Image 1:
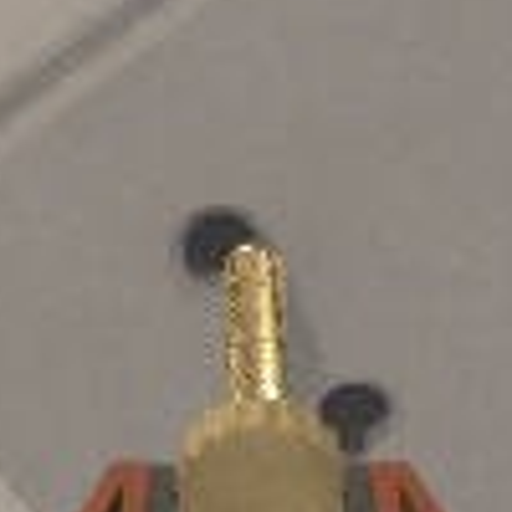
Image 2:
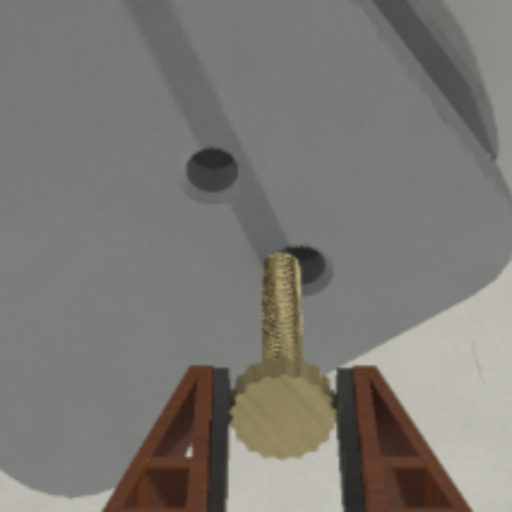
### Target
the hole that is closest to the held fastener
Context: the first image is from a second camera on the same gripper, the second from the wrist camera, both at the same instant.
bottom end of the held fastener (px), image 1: x=253, y=268
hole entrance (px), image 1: x=221, y=256
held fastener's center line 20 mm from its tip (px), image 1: x=257, y=398
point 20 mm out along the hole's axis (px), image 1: x=221, y=351
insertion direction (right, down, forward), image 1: [0.00, -0.46, 0.89]
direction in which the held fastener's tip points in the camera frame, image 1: [0.00, -0.58, 0.82]
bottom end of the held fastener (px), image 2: x=280, y=267
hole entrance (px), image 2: x=300, y=270
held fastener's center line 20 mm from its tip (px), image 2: x=282, y=353
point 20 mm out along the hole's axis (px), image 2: x=304, y=374
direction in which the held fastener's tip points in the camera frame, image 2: [0.00, -0.59, 0.80]
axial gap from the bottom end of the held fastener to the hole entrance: 0 mm
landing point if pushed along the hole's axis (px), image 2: x=280, y=265
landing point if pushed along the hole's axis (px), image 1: x=253, y=266
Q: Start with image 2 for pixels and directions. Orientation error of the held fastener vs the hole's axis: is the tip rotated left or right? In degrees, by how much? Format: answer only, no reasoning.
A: 0.0 degrees
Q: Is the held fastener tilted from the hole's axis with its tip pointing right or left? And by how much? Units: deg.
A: 0.0 degrees
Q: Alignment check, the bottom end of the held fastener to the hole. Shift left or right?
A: right
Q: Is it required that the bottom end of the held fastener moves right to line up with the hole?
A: yes
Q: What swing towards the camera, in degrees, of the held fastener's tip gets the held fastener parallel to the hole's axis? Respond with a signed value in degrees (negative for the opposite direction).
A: 7.9
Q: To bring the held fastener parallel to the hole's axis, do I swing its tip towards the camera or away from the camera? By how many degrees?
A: 7.9 degrees towards
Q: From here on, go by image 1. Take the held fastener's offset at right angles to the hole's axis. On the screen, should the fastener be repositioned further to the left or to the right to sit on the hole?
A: It should be repositioned further to the left.
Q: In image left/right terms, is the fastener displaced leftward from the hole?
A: No
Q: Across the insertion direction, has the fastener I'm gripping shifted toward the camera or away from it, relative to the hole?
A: It has shifted away from the camera.
